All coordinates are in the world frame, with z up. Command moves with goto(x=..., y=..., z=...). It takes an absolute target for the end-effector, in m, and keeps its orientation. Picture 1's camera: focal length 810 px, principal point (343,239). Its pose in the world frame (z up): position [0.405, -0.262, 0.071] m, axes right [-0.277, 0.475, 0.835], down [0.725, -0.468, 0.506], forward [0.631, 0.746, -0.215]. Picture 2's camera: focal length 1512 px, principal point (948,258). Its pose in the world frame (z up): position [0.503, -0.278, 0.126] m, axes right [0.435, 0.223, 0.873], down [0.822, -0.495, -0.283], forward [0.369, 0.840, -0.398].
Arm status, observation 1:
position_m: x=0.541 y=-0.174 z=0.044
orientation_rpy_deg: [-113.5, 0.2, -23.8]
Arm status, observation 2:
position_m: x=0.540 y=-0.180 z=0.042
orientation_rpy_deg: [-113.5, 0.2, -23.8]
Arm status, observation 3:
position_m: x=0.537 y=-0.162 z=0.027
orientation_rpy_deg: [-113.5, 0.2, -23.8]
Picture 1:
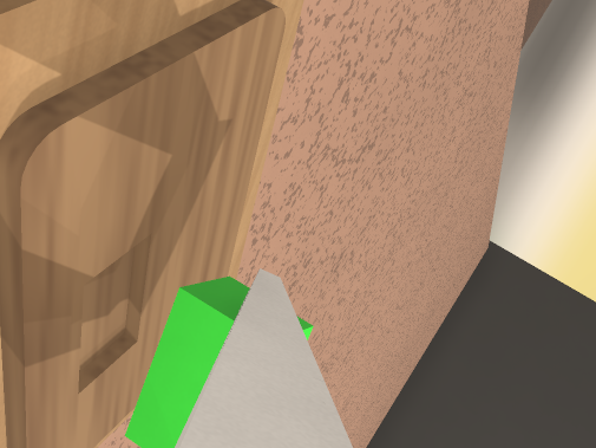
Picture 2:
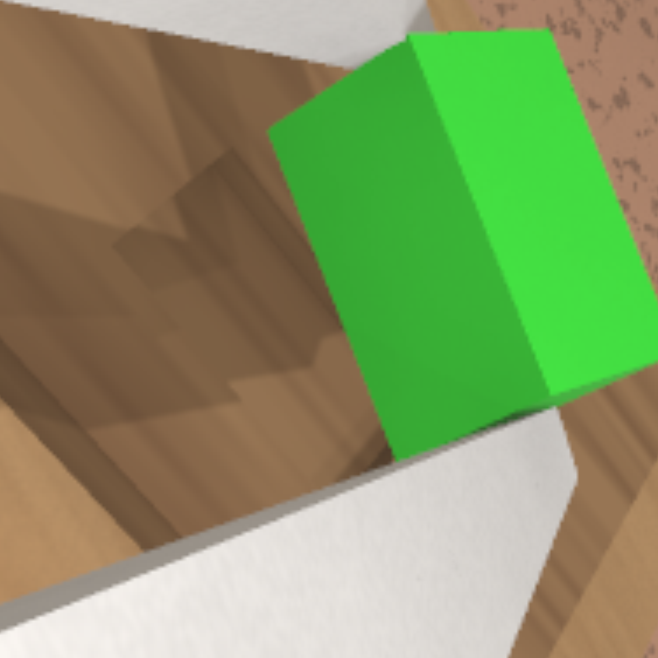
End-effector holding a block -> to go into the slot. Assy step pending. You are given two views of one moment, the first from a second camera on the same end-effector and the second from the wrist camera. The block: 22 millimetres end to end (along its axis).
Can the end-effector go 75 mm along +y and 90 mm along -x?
goto(x=0.447, y=-0.087, z=0.027)
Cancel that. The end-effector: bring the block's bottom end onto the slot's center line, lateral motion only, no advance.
goto(x=0.538, y=-0.163, z=0.027)
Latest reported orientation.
[-113.5, 0.2, -23.8]
